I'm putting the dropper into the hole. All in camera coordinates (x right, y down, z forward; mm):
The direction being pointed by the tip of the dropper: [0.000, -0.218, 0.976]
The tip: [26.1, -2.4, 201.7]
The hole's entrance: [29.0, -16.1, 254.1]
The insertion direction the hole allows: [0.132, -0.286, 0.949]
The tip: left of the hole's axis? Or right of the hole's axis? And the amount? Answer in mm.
right, 4.3 mm
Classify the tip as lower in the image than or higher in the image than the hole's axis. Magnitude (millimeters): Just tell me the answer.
higher, 2.0 mm
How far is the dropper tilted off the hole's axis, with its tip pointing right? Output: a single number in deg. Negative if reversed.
-8
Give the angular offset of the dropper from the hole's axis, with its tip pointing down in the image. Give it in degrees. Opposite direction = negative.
+4
